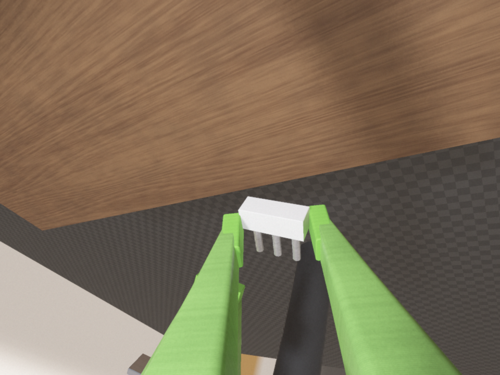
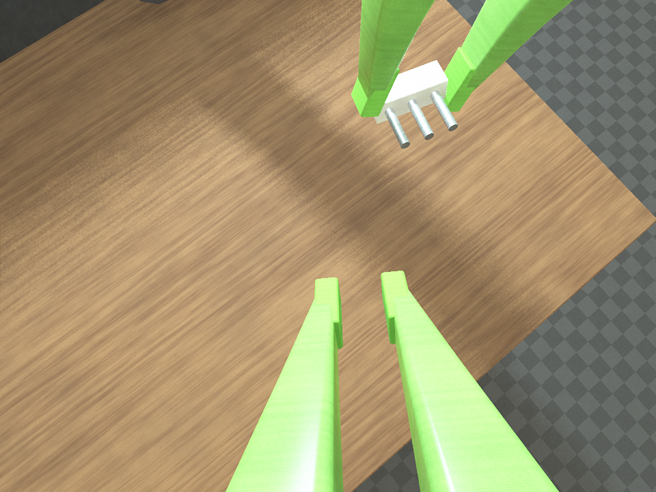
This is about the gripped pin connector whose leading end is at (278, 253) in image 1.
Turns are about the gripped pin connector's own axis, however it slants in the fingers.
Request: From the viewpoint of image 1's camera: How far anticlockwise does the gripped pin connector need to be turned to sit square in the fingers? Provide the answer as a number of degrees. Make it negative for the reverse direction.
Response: 24
